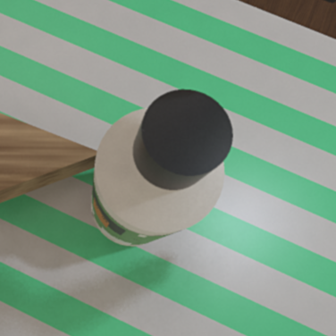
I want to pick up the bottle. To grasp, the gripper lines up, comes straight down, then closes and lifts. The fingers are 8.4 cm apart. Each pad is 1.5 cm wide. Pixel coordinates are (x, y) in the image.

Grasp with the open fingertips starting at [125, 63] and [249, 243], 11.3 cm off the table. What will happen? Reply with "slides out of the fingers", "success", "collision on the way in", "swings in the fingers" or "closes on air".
success
